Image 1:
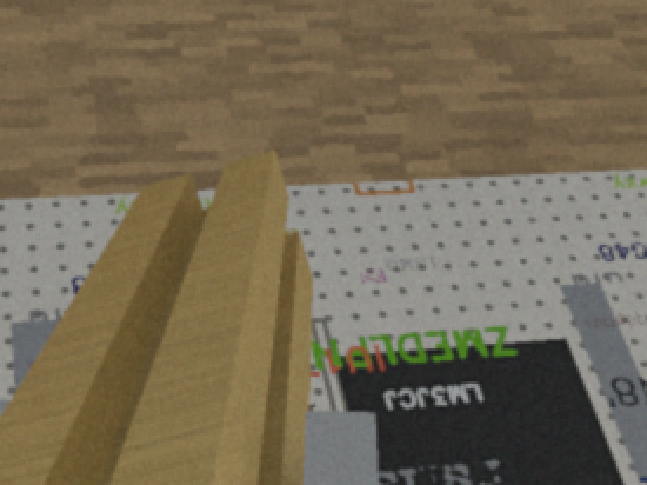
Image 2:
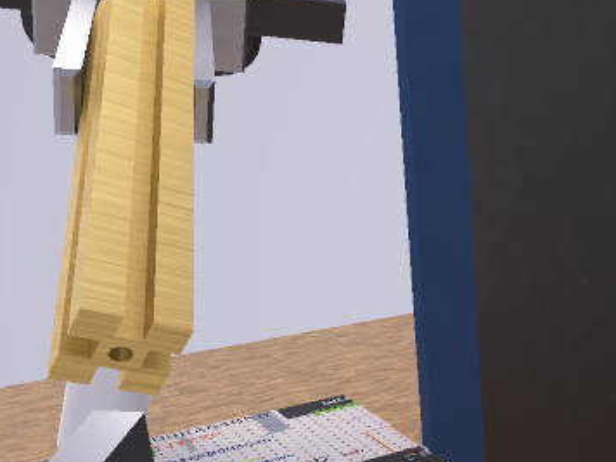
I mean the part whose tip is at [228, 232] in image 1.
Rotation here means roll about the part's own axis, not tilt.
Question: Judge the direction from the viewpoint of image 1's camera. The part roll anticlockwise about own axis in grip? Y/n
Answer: Yes

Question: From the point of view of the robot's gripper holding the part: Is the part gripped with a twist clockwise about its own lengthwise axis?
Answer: No

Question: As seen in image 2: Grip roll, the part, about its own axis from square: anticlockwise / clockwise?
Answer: Clockwise
